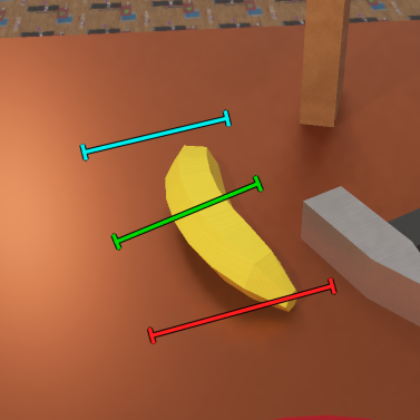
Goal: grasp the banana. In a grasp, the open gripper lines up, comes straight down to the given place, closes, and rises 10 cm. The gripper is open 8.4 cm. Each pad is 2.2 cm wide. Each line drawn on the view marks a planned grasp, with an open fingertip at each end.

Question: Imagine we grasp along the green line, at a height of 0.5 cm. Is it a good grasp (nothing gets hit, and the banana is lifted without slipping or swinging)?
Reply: Yes
